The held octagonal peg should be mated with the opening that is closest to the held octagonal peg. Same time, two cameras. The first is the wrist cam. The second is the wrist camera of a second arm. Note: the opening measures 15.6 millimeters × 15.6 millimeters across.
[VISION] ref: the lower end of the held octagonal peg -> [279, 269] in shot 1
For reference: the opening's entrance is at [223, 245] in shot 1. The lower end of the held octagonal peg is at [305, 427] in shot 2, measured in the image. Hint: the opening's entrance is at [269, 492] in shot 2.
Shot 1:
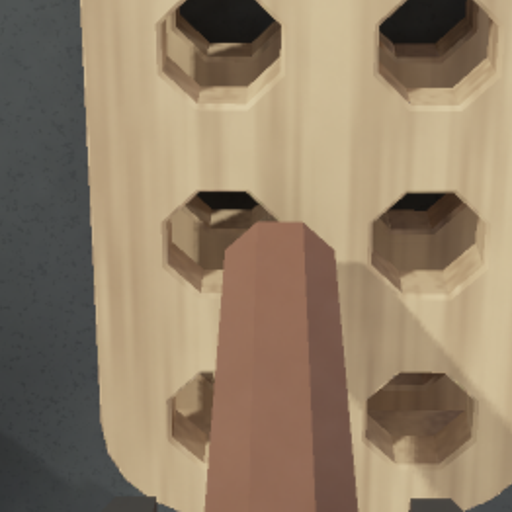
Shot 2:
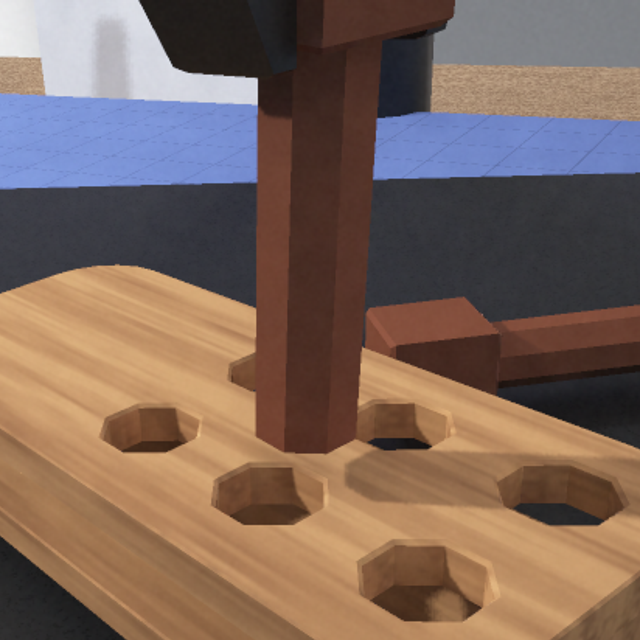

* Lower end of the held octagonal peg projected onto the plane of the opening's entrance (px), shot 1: [280, 242]
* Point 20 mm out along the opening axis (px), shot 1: [214, 323]
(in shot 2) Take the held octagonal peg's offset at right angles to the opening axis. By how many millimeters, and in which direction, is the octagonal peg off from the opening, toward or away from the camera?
5.7 mm away from the camera
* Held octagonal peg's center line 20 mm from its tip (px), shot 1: [280, 364]
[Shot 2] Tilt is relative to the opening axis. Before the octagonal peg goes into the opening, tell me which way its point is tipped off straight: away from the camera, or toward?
Away
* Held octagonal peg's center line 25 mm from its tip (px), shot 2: [310, 268]
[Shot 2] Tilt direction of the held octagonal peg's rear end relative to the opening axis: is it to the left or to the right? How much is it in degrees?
3 degrees right
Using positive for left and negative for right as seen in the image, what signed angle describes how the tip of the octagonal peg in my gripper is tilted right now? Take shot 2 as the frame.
3°
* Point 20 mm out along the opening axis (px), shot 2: [265, 369]
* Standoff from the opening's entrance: 7.5 mm
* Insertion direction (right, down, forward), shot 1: [-0.01, -0.30, 0.95]
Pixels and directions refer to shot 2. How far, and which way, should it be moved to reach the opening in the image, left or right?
5.4 mm left
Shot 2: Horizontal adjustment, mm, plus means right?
-5.4 mm
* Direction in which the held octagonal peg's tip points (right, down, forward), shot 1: [-0.01, -0.36, 0.93]
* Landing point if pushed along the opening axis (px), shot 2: [305, 470]
